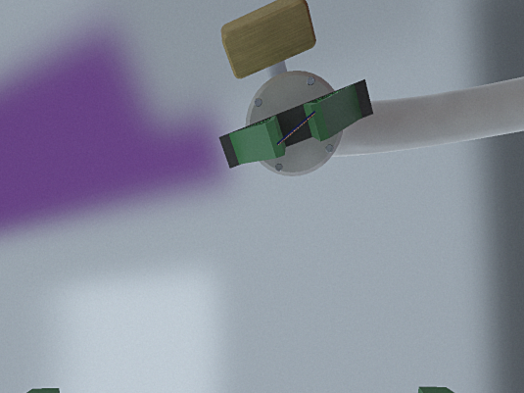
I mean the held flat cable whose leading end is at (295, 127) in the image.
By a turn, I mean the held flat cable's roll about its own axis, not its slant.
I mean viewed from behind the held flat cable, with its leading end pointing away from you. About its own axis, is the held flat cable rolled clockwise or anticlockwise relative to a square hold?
clockwise
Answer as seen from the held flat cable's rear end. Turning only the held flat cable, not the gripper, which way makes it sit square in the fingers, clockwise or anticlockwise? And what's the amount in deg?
anticlockwise, 20 deg
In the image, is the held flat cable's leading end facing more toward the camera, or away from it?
toward
